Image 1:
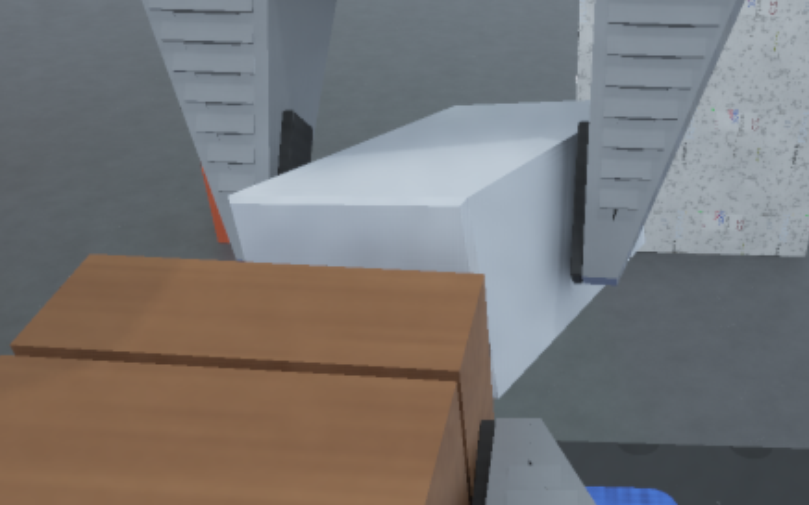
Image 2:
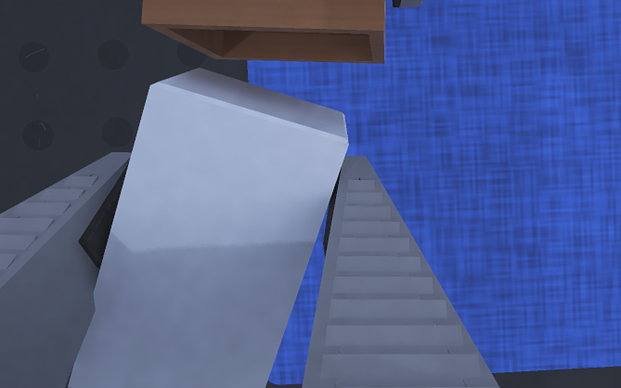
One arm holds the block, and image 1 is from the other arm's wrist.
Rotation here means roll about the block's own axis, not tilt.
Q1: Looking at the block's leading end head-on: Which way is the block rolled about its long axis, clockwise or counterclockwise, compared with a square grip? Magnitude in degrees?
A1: counterclockwise, 8 degrees
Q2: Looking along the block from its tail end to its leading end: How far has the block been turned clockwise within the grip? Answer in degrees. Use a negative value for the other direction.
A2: 8
